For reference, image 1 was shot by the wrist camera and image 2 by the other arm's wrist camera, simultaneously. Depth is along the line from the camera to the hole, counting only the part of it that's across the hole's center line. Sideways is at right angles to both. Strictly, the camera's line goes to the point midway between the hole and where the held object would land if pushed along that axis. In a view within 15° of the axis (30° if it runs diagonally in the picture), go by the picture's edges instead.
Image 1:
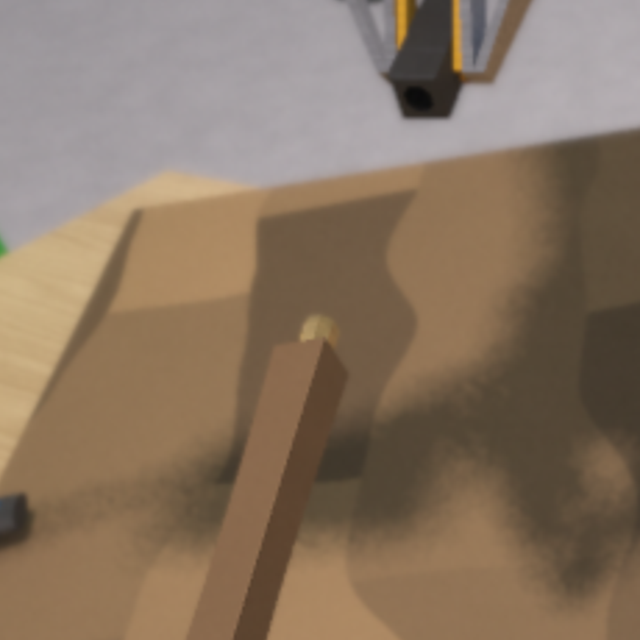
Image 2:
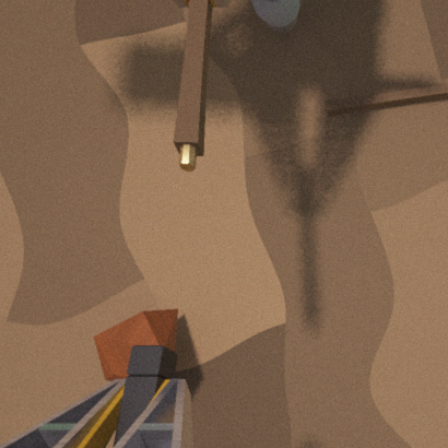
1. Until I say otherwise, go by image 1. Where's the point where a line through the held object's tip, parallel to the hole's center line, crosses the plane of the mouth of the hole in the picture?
x=418, y=99
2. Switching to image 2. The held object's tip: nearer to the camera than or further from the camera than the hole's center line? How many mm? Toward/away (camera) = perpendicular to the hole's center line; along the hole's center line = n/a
0.0 mm
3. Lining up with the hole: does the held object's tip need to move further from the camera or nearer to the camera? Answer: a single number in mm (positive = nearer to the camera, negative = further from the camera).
0.0
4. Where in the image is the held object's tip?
x=187, y=167
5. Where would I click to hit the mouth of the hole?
x=155, y=348
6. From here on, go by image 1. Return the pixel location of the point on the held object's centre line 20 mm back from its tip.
x=284, y=450
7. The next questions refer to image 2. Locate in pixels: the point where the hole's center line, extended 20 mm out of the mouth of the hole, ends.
x=169, y=268
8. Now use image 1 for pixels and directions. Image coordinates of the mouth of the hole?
x=418, y=99
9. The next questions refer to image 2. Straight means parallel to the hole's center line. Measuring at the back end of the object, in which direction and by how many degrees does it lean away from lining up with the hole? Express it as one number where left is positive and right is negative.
+4°
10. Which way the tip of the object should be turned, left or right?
It should be turned to the left.
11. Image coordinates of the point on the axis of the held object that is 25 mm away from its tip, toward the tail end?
x=193, y=89
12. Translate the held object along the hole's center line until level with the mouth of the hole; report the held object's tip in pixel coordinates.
x=155, y=348
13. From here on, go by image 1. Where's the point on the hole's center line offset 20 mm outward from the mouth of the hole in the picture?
x=383, y=182
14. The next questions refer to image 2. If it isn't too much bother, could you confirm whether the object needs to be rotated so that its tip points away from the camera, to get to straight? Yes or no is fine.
Yes
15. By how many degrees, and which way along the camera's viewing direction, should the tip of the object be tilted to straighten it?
2° away from the camera
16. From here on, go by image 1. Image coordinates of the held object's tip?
x=322, y=327
